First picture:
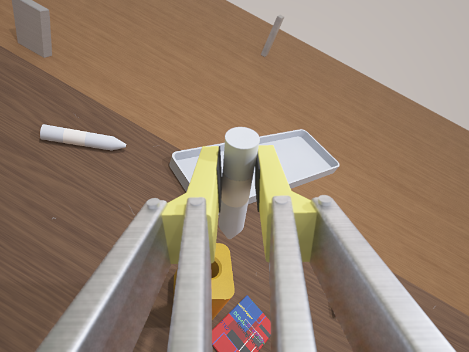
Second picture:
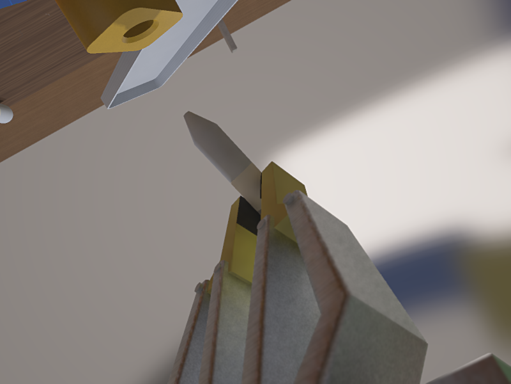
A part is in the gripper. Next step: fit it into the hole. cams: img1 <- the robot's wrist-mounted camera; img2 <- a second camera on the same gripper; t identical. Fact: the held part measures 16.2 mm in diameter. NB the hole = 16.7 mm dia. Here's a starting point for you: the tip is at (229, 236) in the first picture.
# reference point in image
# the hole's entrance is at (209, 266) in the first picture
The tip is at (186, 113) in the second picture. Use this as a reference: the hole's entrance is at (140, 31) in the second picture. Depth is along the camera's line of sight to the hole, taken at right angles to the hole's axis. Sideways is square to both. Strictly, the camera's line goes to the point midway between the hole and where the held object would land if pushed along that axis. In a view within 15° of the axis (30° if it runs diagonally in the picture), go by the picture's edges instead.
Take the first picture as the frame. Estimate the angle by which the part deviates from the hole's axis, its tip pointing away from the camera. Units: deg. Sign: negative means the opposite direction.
8
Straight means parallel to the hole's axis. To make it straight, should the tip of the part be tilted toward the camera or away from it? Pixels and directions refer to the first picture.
The tip should be tilted 8° toward the camera.
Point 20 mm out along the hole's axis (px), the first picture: (217, 253)
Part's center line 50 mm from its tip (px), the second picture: (251, 183)
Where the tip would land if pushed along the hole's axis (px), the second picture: (139, 32)
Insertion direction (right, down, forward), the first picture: [-0.34, 0.67, 0.65]
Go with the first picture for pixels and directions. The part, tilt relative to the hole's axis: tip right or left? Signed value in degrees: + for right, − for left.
13
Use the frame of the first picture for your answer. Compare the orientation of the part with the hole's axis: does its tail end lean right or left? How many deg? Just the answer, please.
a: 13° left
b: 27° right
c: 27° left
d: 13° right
a
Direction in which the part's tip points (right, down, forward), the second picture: [-0.68, -0.73, -0.10]
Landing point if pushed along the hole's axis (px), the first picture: (210, 267)
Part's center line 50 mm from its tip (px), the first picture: (236, 186)
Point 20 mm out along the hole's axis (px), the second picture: (162, 70)
